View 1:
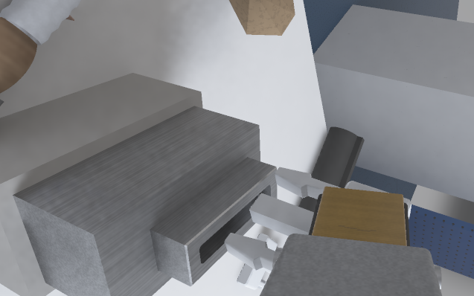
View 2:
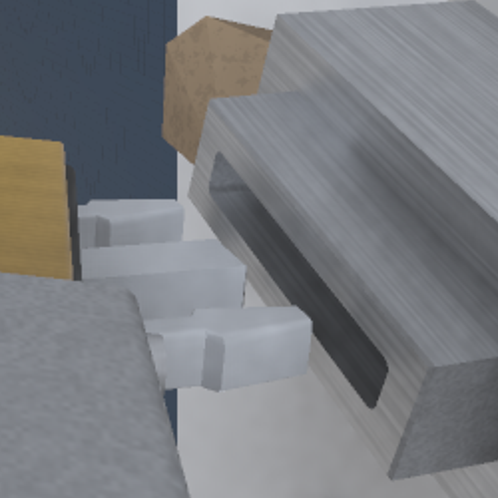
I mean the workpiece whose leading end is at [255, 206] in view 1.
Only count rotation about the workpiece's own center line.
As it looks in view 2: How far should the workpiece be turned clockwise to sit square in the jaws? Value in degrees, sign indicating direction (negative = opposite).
16
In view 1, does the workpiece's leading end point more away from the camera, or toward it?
away
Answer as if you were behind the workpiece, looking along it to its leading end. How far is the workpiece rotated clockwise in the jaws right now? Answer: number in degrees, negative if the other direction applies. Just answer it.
-16
